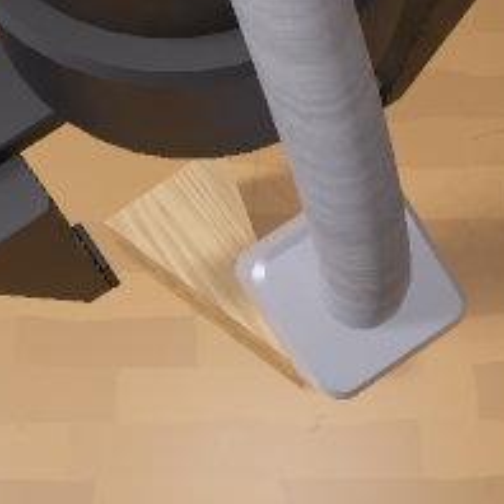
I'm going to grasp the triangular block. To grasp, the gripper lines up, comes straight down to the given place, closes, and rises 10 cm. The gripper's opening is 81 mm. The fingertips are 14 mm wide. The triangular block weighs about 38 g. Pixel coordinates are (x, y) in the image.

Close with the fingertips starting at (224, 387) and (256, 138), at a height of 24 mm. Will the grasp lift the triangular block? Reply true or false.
true
